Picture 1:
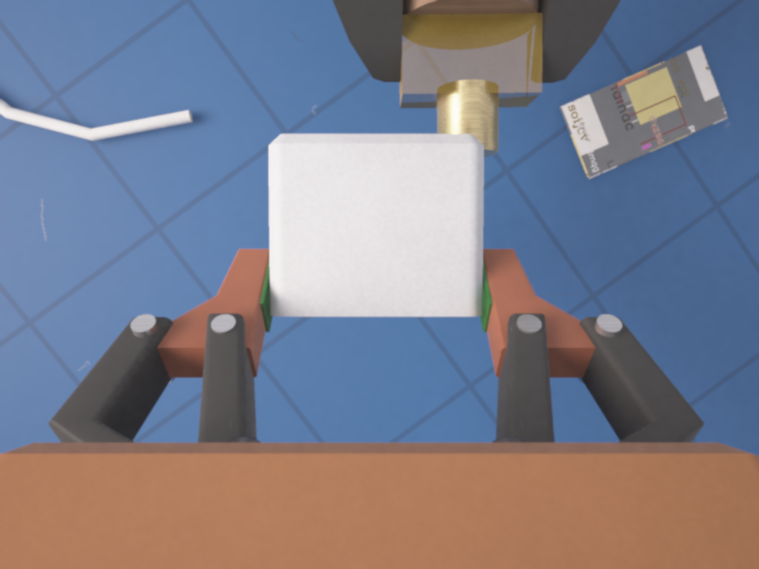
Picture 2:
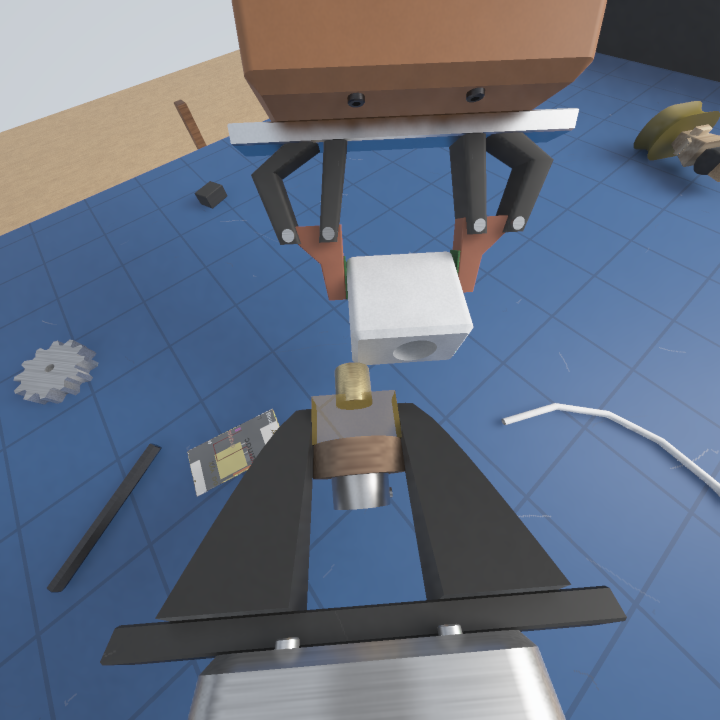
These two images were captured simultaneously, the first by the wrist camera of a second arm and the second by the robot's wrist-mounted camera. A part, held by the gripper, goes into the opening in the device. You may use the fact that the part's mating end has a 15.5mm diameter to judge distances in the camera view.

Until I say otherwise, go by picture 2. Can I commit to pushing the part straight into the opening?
No. Move the part 27.5 mm right and 10.4 mm toward the camera. Then push it straight in.
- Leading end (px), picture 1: (467, 154)
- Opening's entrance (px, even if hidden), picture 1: (364, 145)
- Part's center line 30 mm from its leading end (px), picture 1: (467, 34)
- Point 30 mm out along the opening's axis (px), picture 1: (364, 12)
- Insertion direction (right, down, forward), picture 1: [0.00, 1.00, 0.05]
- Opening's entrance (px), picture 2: (414, 351)
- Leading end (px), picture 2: (351, 369)
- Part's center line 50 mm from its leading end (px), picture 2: (361, 493)
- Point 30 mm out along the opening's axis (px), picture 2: (428, 425)
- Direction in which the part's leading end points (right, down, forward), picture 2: [-0.08, -0.90, 0.43]
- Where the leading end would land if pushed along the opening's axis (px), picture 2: (351, 368)
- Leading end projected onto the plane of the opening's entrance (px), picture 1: (467, 155)
